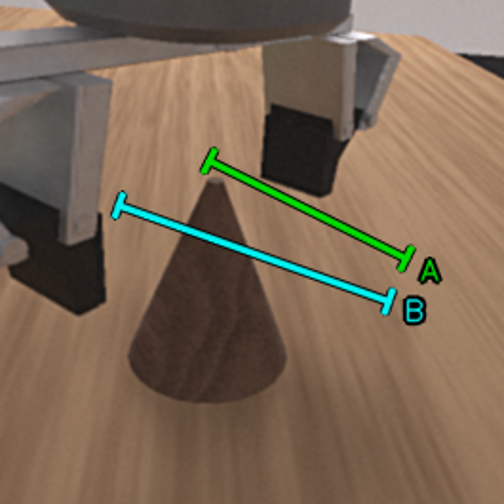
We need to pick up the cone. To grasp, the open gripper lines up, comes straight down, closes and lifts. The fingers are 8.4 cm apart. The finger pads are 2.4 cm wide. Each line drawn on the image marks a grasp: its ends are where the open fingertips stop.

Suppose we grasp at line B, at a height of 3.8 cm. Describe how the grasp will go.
It's held firmly, and lifts cleanly.
